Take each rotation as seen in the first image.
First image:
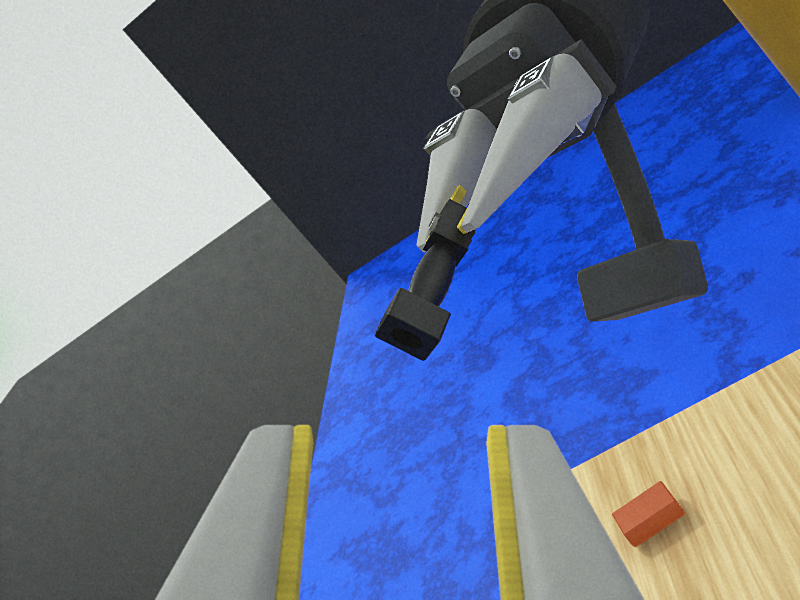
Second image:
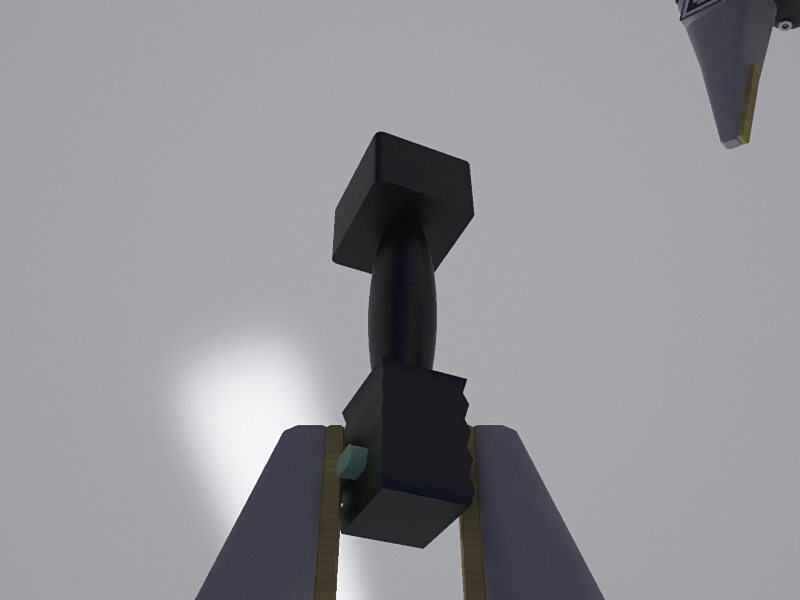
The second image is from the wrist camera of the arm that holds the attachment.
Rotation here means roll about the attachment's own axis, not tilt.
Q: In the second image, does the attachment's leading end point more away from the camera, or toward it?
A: Away
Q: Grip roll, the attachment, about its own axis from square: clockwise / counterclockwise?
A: Counterclockwise
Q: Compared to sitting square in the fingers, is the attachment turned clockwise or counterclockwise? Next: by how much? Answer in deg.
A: Counterclockwise, 24.0 degrees
